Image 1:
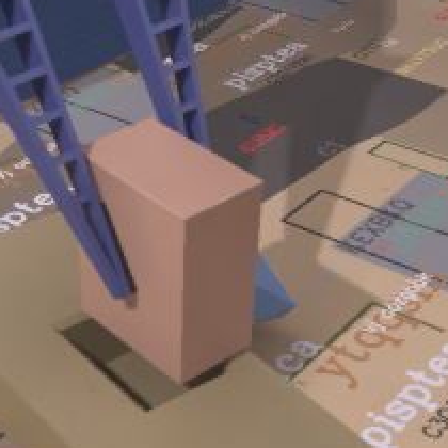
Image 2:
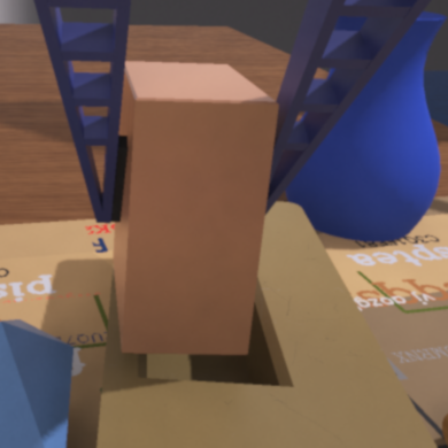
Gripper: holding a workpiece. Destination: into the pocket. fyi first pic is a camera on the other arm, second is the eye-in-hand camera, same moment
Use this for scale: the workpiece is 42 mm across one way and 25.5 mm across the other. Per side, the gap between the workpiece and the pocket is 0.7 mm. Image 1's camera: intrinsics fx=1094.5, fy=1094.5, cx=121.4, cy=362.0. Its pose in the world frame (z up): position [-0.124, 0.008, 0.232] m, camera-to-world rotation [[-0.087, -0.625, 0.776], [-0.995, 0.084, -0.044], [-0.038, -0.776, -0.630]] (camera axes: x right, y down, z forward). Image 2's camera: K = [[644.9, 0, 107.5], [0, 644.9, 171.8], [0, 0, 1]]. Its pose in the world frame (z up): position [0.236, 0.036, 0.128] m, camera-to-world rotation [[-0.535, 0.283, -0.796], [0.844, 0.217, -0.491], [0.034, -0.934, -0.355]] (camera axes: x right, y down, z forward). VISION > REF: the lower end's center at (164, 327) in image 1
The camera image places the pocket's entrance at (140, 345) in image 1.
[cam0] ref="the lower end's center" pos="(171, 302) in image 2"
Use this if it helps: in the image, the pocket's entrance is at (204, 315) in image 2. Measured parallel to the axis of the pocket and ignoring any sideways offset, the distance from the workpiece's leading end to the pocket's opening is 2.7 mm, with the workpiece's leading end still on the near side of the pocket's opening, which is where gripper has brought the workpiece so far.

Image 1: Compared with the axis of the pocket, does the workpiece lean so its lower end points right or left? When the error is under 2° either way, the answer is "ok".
ok
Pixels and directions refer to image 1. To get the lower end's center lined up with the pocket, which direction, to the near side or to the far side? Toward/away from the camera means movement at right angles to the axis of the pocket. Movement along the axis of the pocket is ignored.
Near side
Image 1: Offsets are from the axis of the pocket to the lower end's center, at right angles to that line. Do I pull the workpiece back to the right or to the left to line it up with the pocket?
left
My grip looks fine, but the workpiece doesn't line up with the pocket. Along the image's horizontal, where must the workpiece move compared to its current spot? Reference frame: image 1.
To the left of it.
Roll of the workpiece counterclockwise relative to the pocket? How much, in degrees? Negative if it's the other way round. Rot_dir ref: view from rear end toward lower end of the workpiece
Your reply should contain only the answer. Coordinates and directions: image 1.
4.8
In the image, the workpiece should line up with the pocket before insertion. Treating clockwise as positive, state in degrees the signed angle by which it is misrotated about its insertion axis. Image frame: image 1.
-4.8°
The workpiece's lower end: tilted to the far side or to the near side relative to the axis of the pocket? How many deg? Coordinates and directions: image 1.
Far side, 2.0°
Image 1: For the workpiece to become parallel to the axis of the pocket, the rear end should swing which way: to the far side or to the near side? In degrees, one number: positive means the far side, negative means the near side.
2.0
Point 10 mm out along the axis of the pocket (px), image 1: (139, 316)
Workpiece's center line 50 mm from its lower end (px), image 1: (166, 172)
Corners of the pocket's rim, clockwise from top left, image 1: (58, 325), (135, 292), (227, 366), (146, 405)
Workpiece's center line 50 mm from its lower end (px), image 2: (188, 89)
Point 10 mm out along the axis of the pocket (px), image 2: (208, 277)
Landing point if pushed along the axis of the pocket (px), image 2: (170, 312)
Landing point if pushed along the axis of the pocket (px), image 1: (164, 335)
